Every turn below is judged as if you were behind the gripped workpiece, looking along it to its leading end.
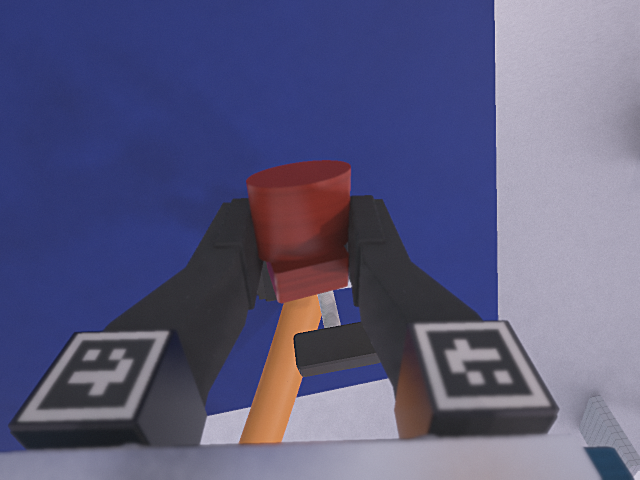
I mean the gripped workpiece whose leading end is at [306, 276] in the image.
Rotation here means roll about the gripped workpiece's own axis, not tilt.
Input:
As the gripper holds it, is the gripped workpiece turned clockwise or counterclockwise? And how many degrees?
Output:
counterclockwise, 17°
